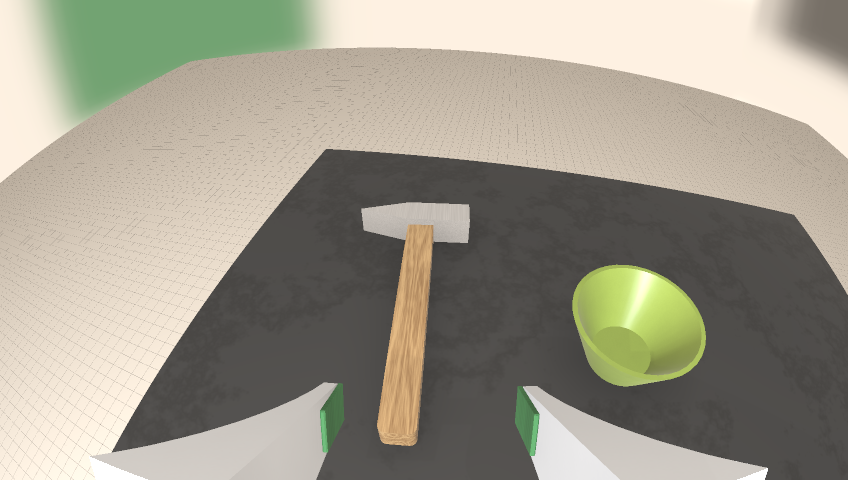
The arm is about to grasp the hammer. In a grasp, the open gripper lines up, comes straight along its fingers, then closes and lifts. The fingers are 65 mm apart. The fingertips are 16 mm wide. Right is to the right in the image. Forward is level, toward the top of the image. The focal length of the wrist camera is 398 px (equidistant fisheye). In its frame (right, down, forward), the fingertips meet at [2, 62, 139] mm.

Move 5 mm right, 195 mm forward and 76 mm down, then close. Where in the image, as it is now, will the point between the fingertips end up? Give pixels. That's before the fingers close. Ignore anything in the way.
[433, 235]

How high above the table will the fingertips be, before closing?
14 mm

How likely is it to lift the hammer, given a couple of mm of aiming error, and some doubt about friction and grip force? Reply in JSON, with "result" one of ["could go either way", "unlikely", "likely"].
{"result": "likely"}

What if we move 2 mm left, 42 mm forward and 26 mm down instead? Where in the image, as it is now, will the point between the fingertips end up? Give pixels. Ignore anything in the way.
[425, 352]

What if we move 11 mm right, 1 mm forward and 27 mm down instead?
[455, 430]

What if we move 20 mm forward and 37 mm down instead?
[428, 403]

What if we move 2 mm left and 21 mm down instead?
[424, 427]
